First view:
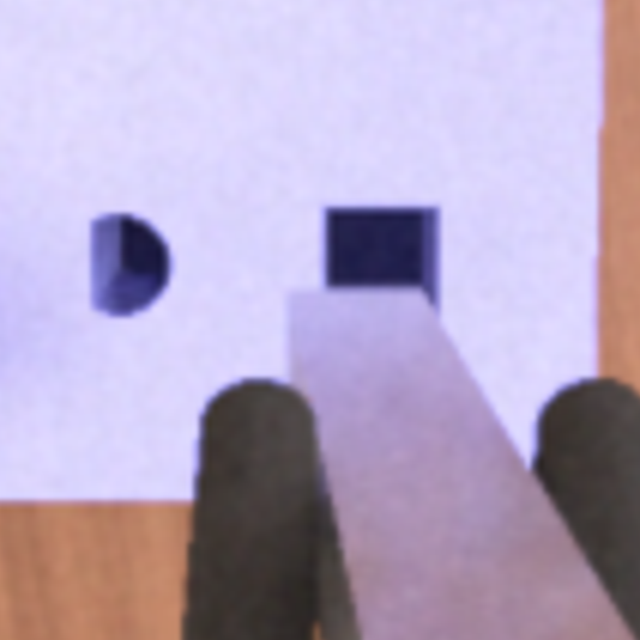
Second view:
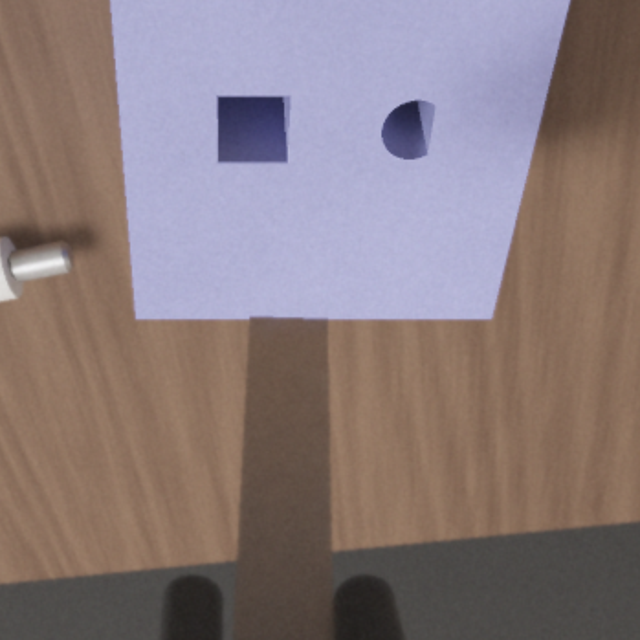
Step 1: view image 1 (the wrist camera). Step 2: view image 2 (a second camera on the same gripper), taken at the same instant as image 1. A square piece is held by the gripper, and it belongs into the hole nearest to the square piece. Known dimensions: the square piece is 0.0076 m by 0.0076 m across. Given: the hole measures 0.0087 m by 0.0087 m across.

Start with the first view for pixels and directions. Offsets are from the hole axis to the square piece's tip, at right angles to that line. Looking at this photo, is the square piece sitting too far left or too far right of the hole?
It's sitting too far left.

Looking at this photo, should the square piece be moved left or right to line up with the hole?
It should be moved right.

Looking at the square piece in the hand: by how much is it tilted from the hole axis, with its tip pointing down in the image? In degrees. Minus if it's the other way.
-1

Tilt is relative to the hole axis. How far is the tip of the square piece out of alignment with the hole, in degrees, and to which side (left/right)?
3 degrees, left
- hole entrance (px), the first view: [380, 264]
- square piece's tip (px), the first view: [353, 356]
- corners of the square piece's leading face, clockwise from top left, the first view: [286, 289], [421, 288], [419, 421], [287, 422]
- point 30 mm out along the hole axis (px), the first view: [393, 323]
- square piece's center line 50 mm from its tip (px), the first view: [447, 627]
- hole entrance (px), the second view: [253, 130]
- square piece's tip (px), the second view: [286, 347]
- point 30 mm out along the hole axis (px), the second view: [258, 286]
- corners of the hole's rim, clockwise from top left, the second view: [218, 96], [290, 96], [287, 162], [218, 162]
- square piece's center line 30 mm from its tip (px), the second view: [282, 581]
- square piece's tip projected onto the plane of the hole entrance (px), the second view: [275, 127]
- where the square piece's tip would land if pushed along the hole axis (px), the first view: [344, 270]
